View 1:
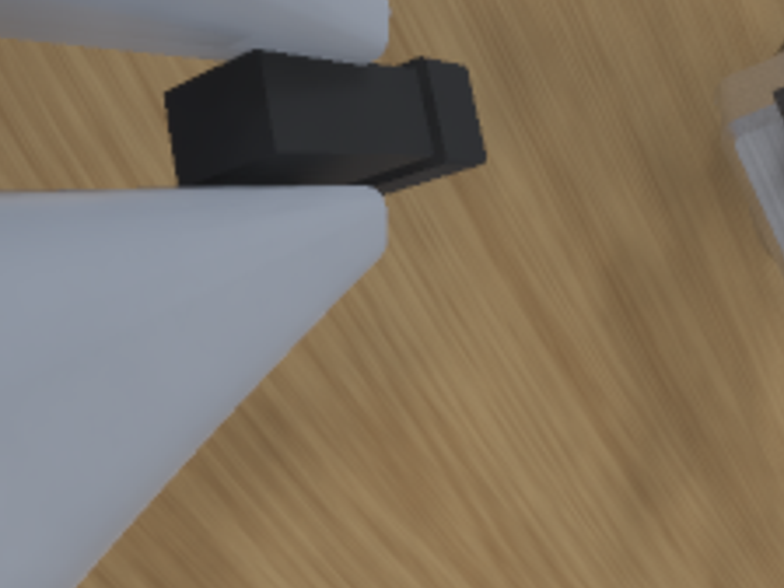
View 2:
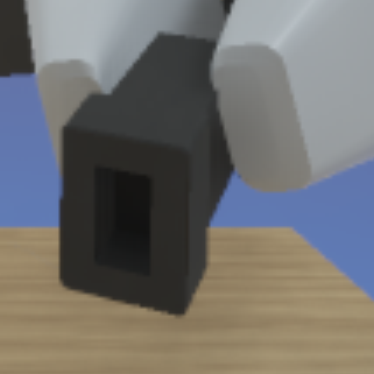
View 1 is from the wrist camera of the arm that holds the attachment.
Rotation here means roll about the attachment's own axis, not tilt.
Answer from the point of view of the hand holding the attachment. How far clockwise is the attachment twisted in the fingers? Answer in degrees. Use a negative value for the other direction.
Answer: -15
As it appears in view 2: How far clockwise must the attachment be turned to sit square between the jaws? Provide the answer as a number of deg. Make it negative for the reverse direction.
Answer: -15
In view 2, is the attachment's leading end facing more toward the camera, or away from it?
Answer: toward
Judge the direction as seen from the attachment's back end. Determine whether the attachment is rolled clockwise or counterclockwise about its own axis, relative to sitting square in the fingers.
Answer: counterclockwise
